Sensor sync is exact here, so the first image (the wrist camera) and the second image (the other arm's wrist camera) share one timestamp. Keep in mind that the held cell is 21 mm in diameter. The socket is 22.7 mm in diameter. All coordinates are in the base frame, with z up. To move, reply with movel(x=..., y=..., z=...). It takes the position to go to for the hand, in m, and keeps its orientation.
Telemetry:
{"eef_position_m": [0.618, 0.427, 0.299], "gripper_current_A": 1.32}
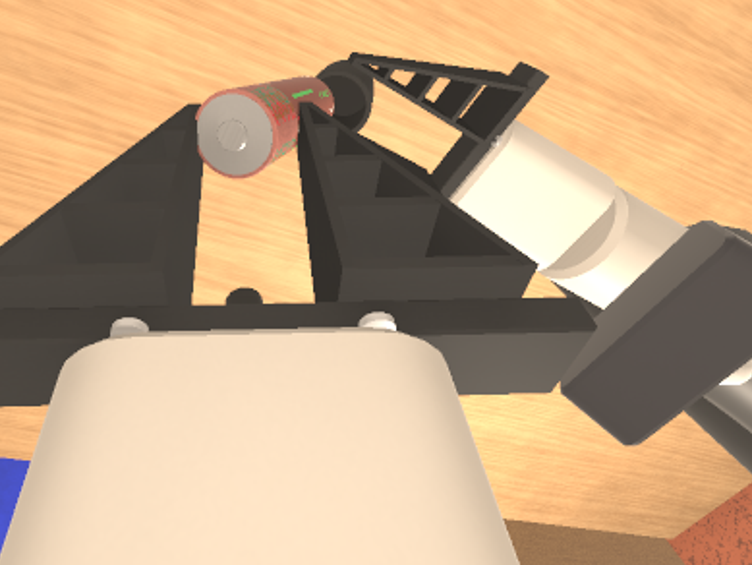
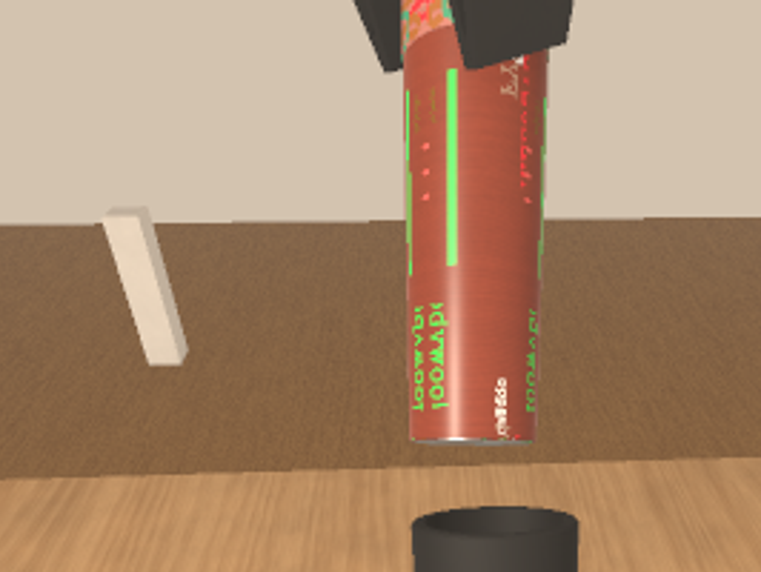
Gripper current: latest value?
1.32 A
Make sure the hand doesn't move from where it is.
movel(x=0.618, y=0.427, z=0.299)
